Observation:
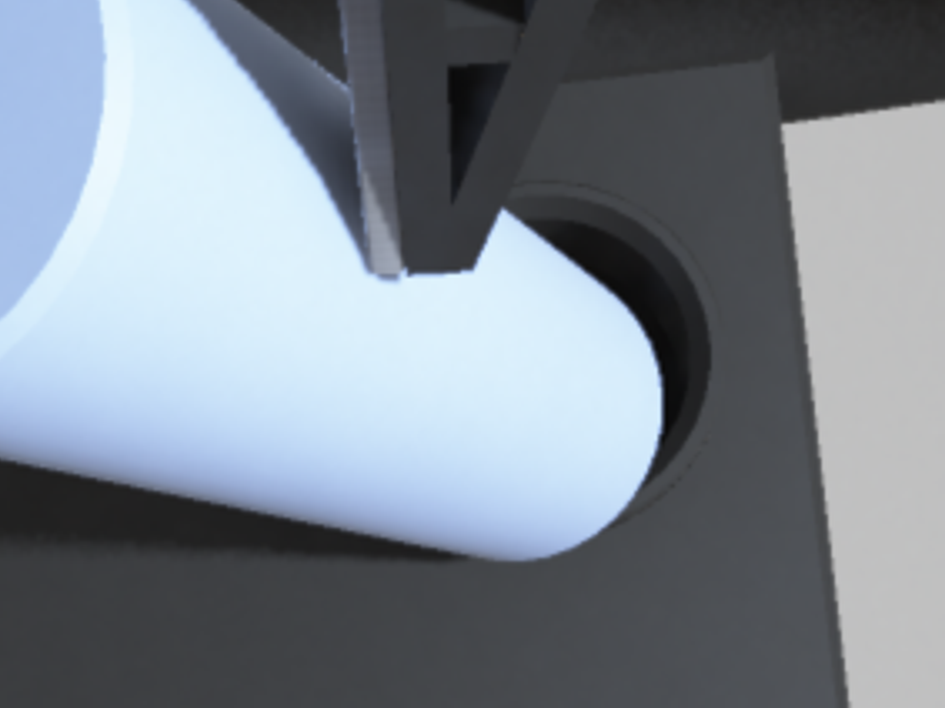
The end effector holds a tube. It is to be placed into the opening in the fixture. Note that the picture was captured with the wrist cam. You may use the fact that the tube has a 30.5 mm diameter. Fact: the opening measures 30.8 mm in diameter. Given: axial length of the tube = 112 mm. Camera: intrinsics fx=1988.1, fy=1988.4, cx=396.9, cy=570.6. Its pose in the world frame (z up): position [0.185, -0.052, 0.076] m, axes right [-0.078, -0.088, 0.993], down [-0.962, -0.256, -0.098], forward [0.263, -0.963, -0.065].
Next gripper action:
Tilt the tube's back end 16 deg right and 3 deg toward the top of the picture, pivoting on its tip. Shift the tube 3.1 mm right and 7.1 mm toward the top of the picture. Then guide it straight in.
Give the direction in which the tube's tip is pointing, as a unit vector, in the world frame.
[0.17, -0.95, 0.27]
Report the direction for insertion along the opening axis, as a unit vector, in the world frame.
[0.15, -0.99, 0.00]
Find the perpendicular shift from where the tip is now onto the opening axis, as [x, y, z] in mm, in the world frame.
[6.7, 1.0, 3.7]
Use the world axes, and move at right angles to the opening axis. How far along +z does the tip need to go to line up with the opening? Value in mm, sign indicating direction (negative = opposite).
3.7
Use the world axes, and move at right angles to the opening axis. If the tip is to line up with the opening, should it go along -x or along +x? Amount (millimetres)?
+x, 6.7 mm
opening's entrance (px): (543, 356)
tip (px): (513, 410)
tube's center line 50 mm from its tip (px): (328, 325)
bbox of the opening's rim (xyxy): [397, 213, 691, 501]
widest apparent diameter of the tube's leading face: 302 px
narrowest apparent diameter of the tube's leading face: 283 px
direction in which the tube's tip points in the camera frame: [0.34, 0.06, 0.94]
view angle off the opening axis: 13 deg
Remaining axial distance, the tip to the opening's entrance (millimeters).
Hard to tell from nearly end-on: roughly 0 to 19 mm. A side view would help.
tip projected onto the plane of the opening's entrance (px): (514, 423)
